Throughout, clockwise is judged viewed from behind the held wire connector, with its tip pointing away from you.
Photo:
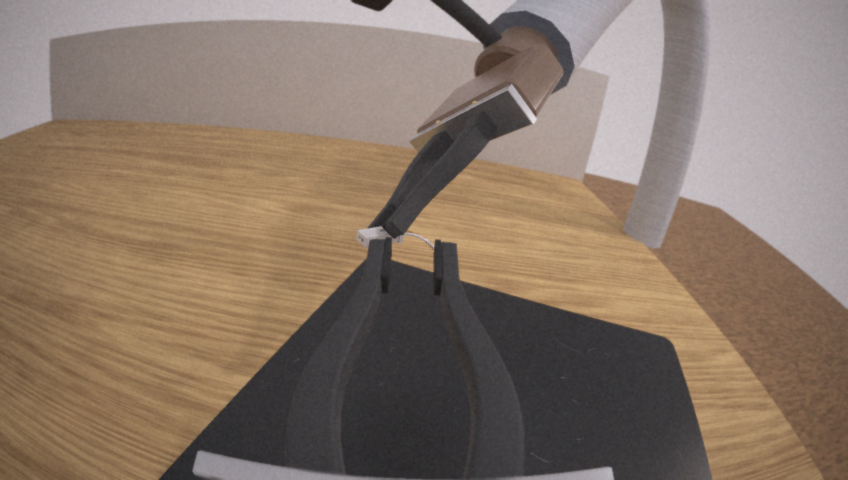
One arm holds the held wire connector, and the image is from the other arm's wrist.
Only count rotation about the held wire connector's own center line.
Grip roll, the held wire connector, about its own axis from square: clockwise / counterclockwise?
counterclockwise
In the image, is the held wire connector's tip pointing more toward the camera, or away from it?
toward
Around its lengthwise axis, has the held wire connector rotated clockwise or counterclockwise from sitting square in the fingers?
counterclockwise
